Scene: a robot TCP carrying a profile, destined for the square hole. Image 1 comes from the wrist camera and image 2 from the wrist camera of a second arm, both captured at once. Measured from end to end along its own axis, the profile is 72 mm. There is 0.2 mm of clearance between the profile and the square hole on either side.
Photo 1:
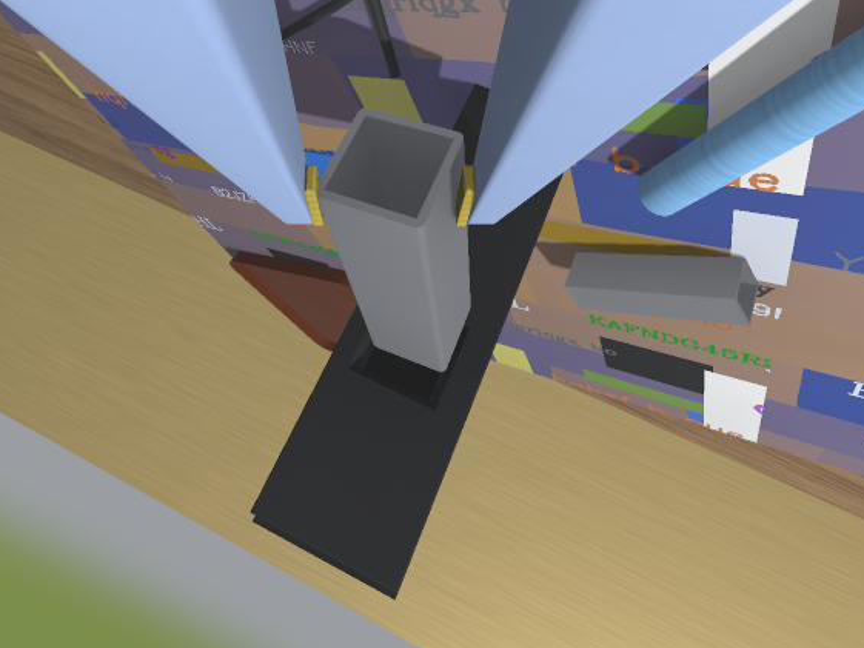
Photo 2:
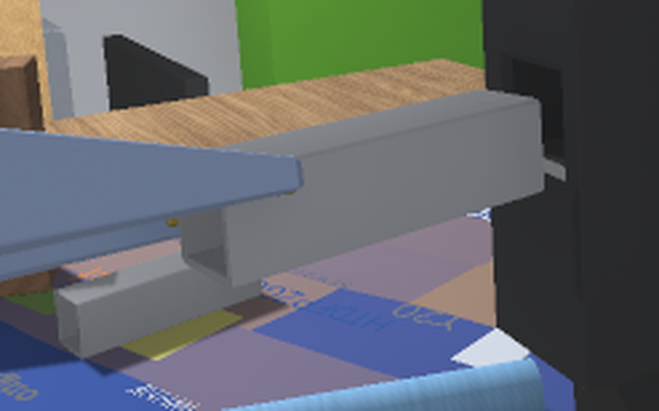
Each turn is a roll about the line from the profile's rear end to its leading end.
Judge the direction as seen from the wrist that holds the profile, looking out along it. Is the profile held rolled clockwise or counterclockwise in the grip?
clockwise
